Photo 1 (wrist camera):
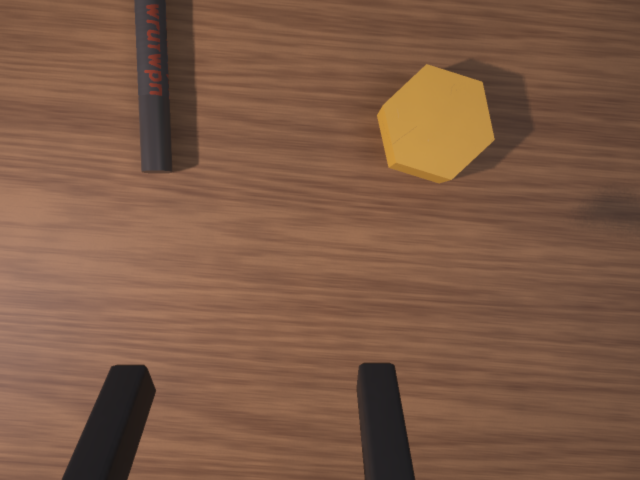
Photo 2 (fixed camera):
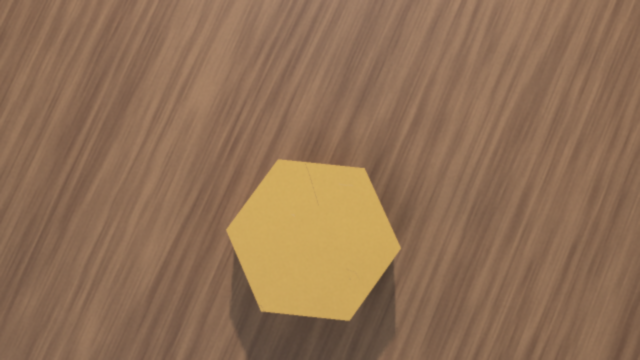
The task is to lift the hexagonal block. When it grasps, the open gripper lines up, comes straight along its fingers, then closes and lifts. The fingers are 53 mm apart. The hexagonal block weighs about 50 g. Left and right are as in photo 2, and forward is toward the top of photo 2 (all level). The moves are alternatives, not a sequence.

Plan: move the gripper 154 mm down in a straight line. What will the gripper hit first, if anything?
The table

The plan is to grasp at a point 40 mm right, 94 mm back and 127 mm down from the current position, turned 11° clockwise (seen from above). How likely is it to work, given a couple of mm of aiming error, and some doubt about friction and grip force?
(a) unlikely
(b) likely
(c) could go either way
c
